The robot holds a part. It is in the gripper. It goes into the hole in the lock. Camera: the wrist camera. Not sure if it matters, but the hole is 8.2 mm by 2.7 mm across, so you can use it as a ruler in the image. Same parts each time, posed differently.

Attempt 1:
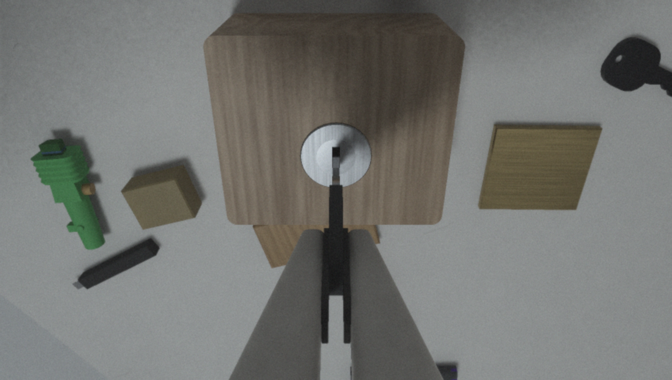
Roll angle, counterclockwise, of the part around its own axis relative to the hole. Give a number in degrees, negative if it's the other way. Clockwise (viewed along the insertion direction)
0

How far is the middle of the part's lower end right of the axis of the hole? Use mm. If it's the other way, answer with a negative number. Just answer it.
0.0
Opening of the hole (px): (335, 157)
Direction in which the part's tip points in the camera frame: [0.00, -0.50, 0.87]

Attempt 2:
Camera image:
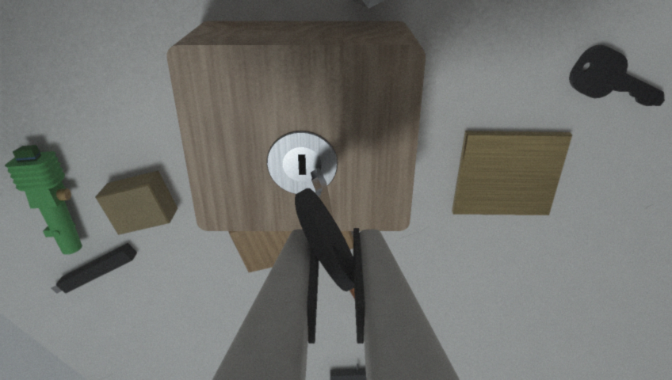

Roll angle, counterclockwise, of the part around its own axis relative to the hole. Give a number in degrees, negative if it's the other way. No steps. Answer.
29

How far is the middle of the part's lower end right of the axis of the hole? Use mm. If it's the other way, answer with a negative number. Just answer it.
5.7
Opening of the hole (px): (302, 164)
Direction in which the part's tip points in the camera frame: [-0.09, -0.40, 0.91]

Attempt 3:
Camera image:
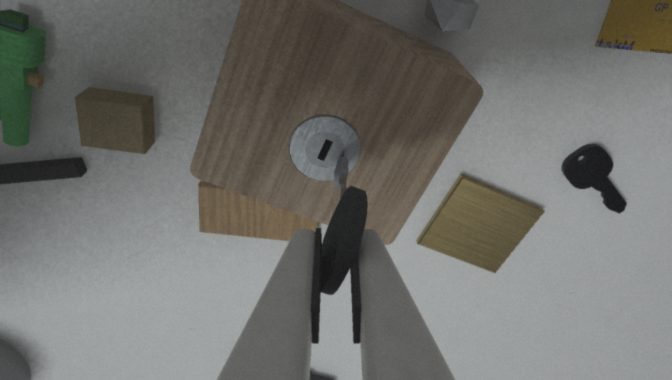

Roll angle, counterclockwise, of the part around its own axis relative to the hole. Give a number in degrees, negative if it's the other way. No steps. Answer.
2

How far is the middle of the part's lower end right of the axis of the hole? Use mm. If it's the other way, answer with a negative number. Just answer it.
5.9
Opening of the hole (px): (324, 150)
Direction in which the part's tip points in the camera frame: [0.02, -0.49, 0.87]

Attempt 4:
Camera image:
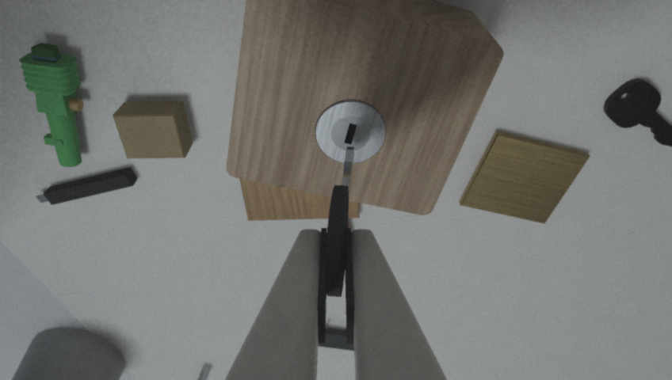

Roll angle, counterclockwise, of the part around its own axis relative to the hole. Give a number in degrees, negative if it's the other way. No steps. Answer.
13

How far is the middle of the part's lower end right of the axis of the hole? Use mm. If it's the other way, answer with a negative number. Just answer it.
0.1
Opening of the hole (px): (350, 133)
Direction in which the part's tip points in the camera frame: [0.10, -0.57, 0.82]

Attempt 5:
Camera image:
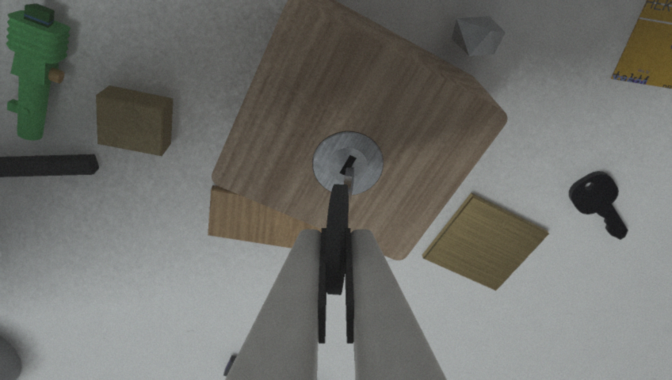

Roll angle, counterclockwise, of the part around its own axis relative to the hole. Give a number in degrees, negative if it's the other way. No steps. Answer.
27

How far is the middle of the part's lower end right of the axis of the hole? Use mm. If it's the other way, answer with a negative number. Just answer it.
1.0
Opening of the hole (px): (347, 165)
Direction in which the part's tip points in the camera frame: [0.10, -0.41, 0.91]

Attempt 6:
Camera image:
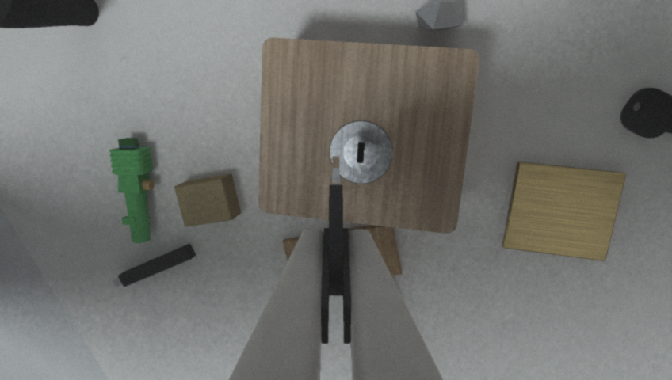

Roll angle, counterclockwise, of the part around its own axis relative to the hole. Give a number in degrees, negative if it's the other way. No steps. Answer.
2

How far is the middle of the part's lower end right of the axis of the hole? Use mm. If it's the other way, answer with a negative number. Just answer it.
-6.3
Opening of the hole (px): (360, 152)
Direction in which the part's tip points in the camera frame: [0.00, -0.50, 0.87]

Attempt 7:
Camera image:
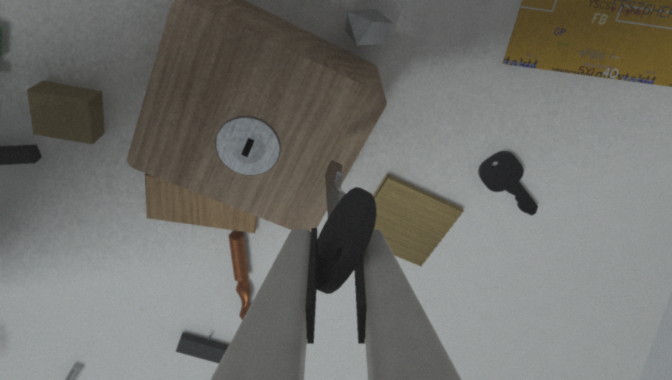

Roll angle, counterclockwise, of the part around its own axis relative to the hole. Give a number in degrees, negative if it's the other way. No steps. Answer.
-5

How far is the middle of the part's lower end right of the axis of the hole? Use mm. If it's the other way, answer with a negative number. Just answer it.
32.0
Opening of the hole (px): (247, 147)
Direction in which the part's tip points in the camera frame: [-0.05, -0.46, 0.88]

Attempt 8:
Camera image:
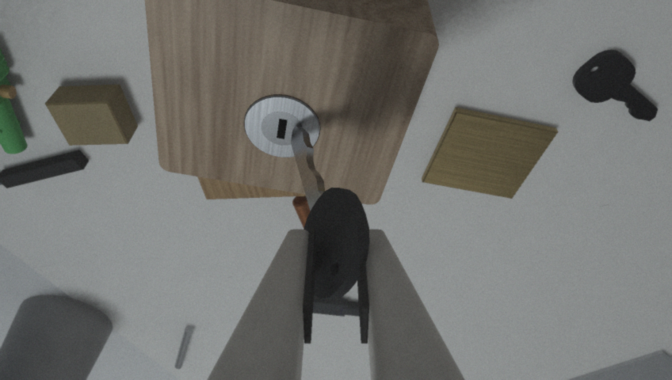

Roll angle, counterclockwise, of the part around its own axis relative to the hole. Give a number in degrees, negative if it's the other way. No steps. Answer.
-17

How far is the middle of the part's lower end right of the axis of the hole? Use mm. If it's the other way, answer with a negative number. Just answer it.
4.9
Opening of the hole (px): (281, 129)
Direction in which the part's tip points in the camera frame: [-0.25, -0.71, 0.66]
